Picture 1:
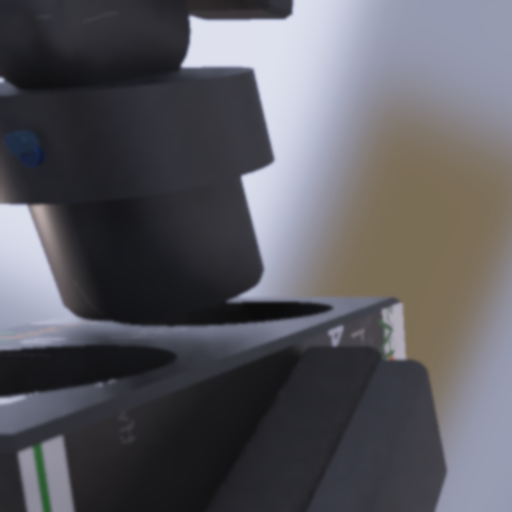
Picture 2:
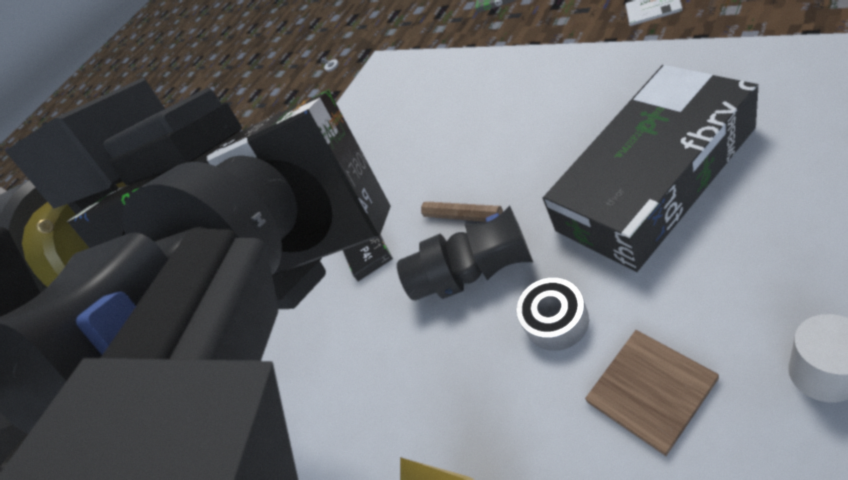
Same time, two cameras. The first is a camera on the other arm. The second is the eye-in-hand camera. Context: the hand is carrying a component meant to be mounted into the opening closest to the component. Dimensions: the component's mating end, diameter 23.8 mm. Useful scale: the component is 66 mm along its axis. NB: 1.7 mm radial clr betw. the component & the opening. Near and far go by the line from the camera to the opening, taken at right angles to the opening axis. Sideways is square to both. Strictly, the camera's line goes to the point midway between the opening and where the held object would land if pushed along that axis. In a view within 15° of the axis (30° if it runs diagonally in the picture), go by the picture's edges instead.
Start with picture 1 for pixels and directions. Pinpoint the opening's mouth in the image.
(228, 312)
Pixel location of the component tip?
(170, 291)
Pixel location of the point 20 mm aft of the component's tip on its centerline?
(123, 137)
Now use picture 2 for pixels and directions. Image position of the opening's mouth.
(282, 208)
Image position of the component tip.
(257, 197)
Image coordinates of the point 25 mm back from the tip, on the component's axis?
(192, 248)
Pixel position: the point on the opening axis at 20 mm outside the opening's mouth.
(253, 246)
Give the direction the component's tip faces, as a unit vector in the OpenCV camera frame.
[0.33, -0.52, 0.79]
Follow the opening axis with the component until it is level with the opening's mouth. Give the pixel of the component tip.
(262, 191)
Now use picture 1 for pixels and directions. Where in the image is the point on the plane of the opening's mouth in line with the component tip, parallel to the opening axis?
(173, 314)
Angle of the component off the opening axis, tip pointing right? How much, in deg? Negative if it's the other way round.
+8
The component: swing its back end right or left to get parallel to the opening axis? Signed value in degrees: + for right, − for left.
+8
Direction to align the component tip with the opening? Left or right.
Right
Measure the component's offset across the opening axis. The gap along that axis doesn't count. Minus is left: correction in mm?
6.5 mm
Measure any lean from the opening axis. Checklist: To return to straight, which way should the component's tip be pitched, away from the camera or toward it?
The tip should be pitched 10° toward the camera.
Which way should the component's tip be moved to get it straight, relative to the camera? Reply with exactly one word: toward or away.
toward
